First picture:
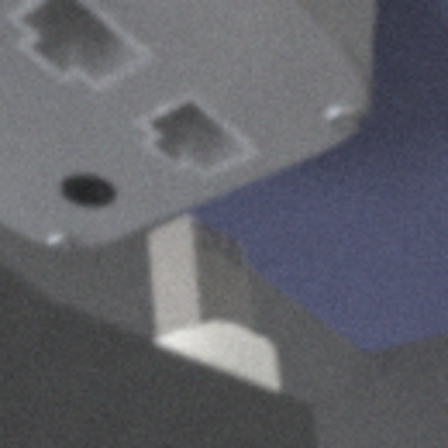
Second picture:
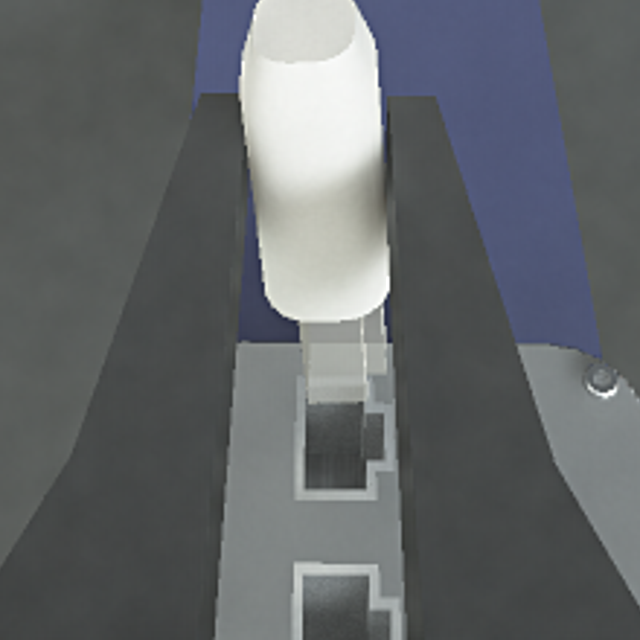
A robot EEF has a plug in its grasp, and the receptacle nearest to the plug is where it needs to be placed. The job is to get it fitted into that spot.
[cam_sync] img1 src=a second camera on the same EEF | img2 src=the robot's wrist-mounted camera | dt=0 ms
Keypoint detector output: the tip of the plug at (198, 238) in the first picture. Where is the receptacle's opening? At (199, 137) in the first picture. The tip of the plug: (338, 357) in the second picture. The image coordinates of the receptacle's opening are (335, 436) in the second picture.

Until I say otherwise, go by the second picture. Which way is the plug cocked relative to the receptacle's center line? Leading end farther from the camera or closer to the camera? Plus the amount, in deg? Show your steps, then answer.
Leading end at (338, 357)
30 mm back along its center line: (317, 159)
If it were straight, that would be at (343, 185)
The difference has a component of 26.9 px farther from the camera
At about 8.2 px/mm, that's 26.9 / 8.2 = 3.3 mm
Its rear end leans asin(3.3 / 30) = 6° that way, so its leading end points closer to the camera
Answer: 6° closer
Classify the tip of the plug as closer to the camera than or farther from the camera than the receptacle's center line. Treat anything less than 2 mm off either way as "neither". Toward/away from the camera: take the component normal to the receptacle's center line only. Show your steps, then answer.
The second picture: leading end at (338, 357), receptacle at (335, 436)
The first picture: leading end at (198, 238), receptacle at (199, 137)
Let g be the gap along the axis, d the offset away from the second picture's camera, and s the offset to the right in the second picture
s ≈ 0.0 mm
In the second picture it looks 7.7 mm out along the axis: 0.48 g + 0.88 d = 7.7
In the first picture it looks 11.7 mm out along the axis: 0.8 g + 0.47 d + 0.38 s = 11.7
Solving: g = 14.0 mm, d = 1.1 mm
Answer: neither
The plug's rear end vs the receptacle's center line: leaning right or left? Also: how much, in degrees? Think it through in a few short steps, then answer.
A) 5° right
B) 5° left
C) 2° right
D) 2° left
Leading end at (338, 357)
30 mm back along its center line: (317, 159)
If it were straight, that would be at (343, 185)
The difference has a component of 26.7 px left
At about 9.55 px/mm, that's 26.7 / 9.55 = 2.8 mm
Its rear end leans asin(2.8 / 30) = 5° that way, so its leading end points right
Answer: B
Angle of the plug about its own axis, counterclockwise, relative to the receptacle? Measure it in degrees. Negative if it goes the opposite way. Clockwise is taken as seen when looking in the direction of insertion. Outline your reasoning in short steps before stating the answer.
Across its leading end, its midline runs from (299, 358) to (376, 355)
Matched to the receptacle, that would run from (299, 359) to (376, 355)
So it's rolled about 0°
Answer: 0
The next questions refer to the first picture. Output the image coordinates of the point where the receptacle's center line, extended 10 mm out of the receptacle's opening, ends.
(194, 206)
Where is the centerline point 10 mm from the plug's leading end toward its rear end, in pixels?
(205, 311)
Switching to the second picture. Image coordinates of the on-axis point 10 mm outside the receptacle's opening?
(336, 387)
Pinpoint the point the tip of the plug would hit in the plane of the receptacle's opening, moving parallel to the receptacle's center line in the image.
(335, 425)
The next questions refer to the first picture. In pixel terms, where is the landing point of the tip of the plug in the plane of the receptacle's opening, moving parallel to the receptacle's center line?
(204, 142)
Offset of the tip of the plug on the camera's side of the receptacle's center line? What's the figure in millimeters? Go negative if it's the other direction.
-1.0
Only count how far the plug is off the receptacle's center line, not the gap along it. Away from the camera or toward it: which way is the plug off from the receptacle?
away
